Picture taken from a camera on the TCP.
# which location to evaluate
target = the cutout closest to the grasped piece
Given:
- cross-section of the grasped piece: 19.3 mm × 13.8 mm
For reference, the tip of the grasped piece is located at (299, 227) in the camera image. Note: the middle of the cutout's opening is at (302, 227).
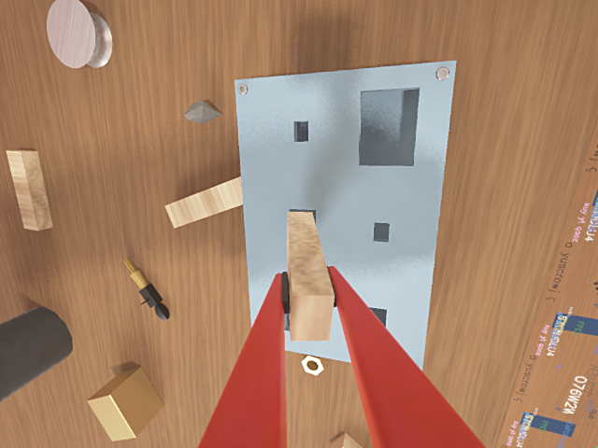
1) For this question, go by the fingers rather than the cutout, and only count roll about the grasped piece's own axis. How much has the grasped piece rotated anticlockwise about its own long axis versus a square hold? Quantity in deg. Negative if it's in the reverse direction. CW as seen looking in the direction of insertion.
-9

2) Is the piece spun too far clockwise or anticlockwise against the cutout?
clockwise

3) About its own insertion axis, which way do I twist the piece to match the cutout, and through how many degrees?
Counterclockwise, through 5 degrees.

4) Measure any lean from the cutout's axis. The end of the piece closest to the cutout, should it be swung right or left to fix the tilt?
It should be swung right.

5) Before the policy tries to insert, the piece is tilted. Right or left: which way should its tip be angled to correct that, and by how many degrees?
Right, 20 degrees

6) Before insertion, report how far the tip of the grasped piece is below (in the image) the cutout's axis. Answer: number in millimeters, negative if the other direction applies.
-2.5

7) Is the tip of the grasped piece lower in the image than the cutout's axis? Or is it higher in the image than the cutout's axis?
Higher

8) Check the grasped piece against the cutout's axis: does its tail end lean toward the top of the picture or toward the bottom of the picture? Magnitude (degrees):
Down, 8°

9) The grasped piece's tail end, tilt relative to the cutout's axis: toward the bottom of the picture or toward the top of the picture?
Down

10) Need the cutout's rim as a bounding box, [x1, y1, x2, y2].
[289, 208, 315, 245]

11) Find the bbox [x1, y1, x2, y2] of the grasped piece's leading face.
[286, 211, 312, 243]

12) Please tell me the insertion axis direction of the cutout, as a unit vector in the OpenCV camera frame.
[0.29, -0.26, 0.92]

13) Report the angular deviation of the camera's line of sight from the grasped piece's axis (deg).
24°

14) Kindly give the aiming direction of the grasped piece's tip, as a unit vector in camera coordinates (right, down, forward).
[-0.06, -0.40, 0.91]

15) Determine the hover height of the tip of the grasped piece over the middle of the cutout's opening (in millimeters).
9.9 mm

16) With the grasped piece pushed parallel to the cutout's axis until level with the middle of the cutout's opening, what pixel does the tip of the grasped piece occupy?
(304, 223)
